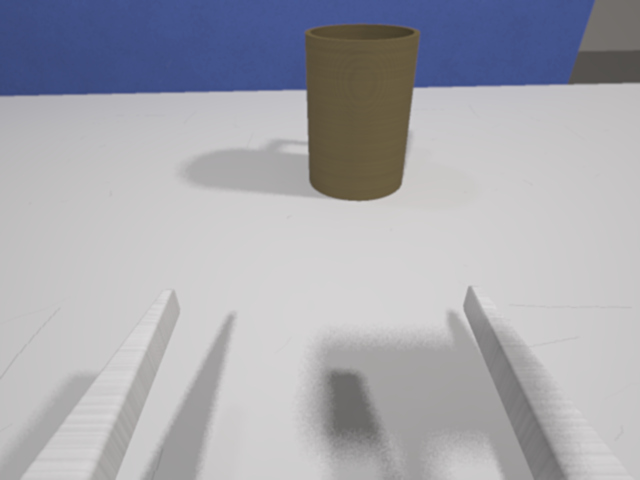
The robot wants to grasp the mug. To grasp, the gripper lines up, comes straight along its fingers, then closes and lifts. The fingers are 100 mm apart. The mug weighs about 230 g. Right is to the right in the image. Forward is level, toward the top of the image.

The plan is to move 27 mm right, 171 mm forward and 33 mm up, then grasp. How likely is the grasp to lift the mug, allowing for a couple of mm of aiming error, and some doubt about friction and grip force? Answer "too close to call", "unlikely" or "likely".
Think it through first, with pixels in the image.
Open fingertips: (284, 77) and (438, 75)
Their height above the table: 79 mm
Way in: clear.
The fingers overlap it by 24 mm from their tips.
Width at the pads: 67 mm
Once gripped, the pads press on it about 20° from head-on.
Weight: about 230 g
Center of mass: (360, 118)
The pads can hold that.
Answer: likely

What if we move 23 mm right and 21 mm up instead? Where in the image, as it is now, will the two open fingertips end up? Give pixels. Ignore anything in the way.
(235, 250) and (551, 246)
